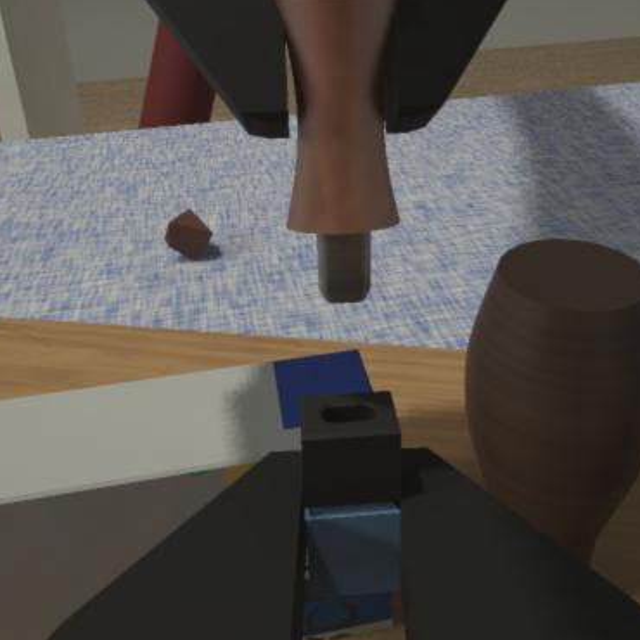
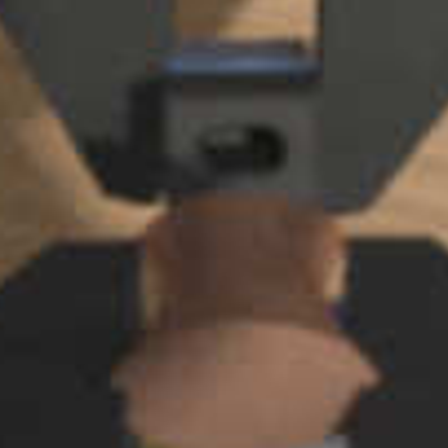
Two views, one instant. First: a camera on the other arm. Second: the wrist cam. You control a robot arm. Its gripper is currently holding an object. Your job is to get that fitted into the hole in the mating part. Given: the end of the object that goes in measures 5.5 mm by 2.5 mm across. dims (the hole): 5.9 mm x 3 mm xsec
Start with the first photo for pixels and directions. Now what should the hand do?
It's lined up and straight, so push it straight in.
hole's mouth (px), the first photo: (348, 411)
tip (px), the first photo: (345, 298)
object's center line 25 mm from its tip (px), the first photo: (338, 53)
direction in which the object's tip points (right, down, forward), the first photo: [0.02, 0.94, 0.34]
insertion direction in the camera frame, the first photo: [0.02, 0.94, 0.34]
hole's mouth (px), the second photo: (241, 151)
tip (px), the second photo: (241, 204)
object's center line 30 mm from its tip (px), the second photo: (243, 385)
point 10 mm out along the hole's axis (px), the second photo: (241, 188)
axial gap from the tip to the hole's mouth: 13.9 mm
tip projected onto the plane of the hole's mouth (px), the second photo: (241, 151)
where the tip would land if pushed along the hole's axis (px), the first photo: (348, 411)
